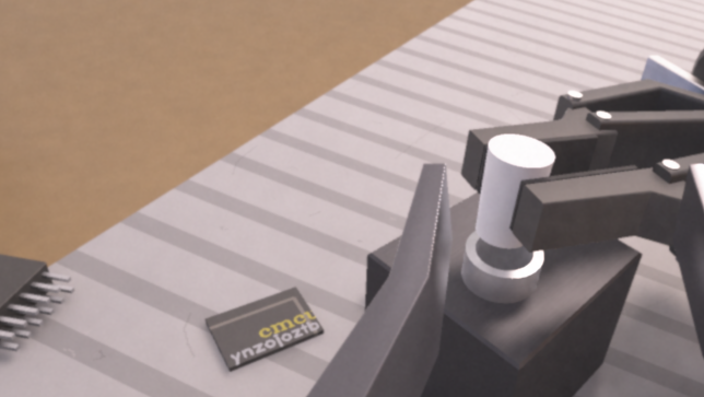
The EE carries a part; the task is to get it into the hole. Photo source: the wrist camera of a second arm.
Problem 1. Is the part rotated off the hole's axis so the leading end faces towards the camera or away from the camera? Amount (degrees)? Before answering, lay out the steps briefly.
Leading end at (502, 231)
20 mm back along its center line: (517, 168)
If it were straight, that would be at (514, 171)
The difference has a component of 3.4 px away from the camera
At about 2.12 px/mm, that's 3.4 / 2.12 = 1.6 mm
Its top leans asin(1.6 / 20) = 5° that way, so its leading end points towards the camera
=> 5° towards

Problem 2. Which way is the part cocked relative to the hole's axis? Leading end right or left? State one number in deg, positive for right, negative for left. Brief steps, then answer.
Leading end at (502, 231)
20 mm back along its center line: (517, 168)
If it were straight, that would be at (514, 171)
The difference has a component of 2.4 px right
At about 3.9 px/mm, that's 2.4 / 3.9 = 0.6 mm
Its top leans asin(0.6 / 20) = 2° that way, so its leading end points left
=> -2

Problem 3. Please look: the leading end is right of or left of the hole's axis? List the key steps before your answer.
Leading end at (502, 231), hole at (504, 250)
Gap along the axis ≈ 6.3 mm
Pushed straight in, it lands at (499, 249)
Its miss has a component of 5.7 px left
Scale that way ≈ 3.6 px/mm
Offset = 5.7 / 3.6 = 1.6 mm
=> left

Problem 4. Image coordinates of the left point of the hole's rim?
(475, 244)

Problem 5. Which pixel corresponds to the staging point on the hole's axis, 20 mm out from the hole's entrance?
(516, 192)

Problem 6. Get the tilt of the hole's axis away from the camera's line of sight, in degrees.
50

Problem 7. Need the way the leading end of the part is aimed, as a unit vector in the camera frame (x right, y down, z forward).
[-0.20, 0.85, 0.48]
